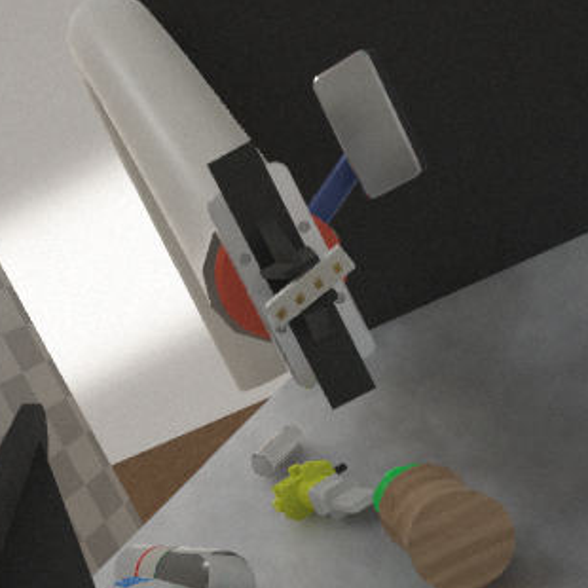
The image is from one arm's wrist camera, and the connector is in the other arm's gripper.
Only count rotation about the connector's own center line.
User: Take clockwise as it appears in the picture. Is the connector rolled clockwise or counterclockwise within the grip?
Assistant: Counterclockwise
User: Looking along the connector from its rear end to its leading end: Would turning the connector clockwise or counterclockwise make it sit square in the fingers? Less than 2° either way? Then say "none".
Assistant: Counterclockwise
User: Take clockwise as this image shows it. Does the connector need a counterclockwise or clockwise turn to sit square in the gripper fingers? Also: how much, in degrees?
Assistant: 12° clockwise
